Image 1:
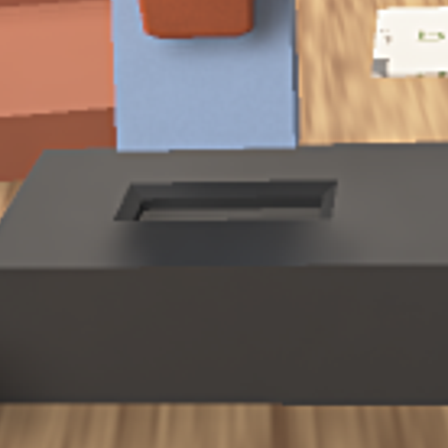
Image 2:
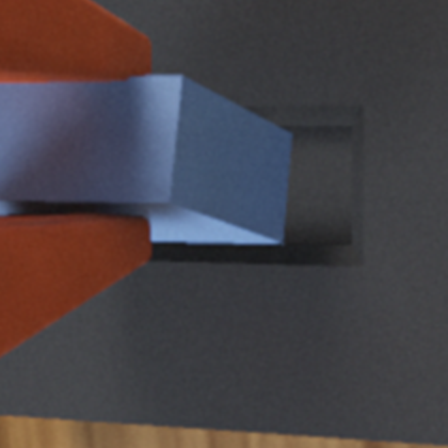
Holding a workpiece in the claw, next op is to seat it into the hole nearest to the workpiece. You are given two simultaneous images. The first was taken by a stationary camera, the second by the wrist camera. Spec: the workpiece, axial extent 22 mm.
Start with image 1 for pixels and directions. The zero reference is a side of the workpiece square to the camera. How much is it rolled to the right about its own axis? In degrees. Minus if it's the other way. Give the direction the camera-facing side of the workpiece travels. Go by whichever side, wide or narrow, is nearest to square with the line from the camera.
-7

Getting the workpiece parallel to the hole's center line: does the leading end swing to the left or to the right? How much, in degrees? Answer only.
1 degree right

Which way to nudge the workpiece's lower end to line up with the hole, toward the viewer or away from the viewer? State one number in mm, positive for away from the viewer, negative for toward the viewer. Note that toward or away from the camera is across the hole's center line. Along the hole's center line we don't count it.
-0.2

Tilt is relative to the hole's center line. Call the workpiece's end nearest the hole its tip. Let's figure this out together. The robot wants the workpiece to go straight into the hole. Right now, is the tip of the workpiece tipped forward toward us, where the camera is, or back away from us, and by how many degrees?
Forward toward us, 12 degrees.

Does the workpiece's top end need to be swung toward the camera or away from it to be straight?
The top end needs to be swung toward the camera.

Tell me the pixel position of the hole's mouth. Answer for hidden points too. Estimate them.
(227, 200)

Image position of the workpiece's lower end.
(210, 145)

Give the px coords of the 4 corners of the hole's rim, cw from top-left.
(142, 187), (322, 184), (317, 213), (129, 216)

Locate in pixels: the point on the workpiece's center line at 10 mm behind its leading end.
(207, 72)

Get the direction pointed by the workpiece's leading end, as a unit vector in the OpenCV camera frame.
[0.04, 1.00, 0.02]

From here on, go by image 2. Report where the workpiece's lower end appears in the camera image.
(173, 187)

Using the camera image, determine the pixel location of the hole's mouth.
(228, 185)

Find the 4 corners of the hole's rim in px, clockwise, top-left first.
(117, 126), (345, 125), (345, 246), (117, 241)

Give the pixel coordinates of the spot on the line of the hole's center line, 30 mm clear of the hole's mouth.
(65, 193)

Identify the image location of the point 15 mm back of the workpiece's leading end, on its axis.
(92, 156)

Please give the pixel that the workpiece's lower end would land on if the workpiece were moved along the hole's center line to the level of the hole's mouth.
(211, 185)

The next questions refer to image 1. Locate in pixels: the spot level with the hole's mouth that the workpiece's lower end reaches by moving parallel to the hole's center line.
(213, 200)
